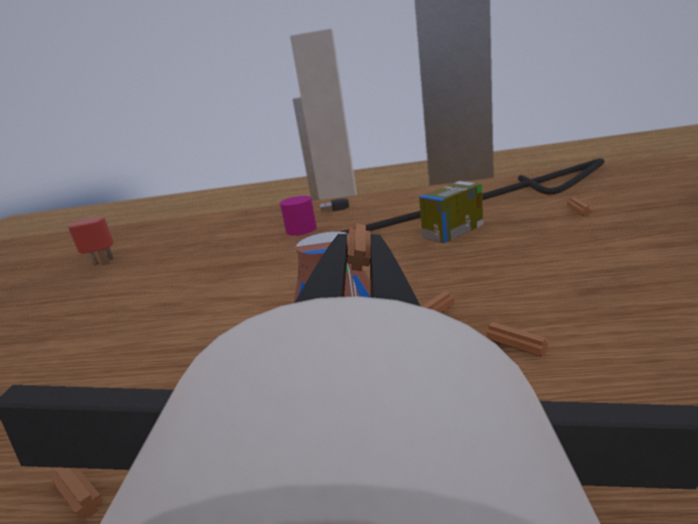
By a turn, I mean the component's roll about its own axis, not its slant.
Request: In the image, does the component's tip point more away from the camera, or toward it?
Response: Away
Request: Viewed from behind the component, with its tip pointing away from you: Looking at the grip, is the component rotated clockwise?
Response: Yes
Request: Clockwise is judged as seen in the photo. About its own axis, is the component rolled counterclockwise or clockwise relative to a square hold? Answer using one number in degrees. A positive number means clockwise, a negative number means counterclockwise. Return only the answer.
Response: 9
